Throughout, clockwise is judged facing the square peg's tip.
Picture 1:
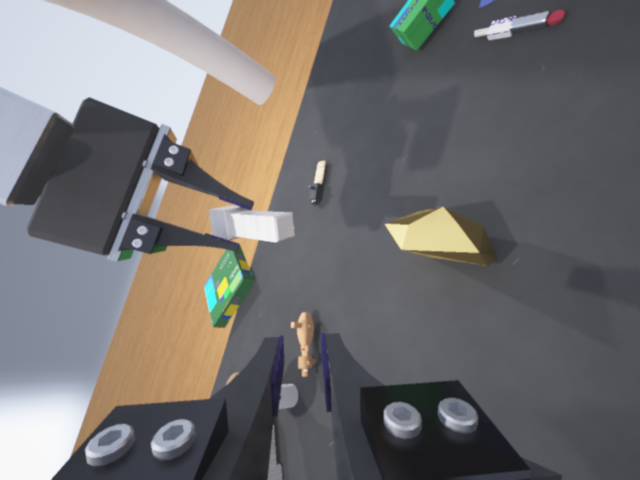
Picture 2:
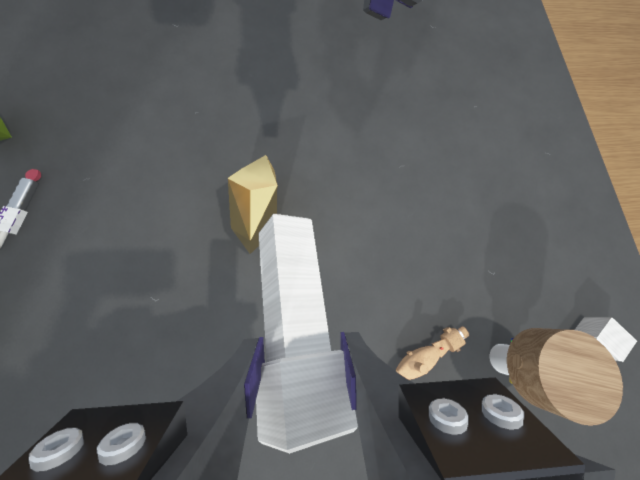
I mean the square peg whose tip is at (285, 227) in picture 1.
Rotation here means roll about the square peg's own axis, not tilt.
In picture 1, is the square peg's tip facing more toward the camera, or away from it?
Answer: Toward

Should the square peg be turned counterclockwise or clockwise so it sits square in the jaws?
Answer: Clockwise

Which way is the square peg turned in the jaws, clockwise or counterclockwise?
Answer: Counterclockwise
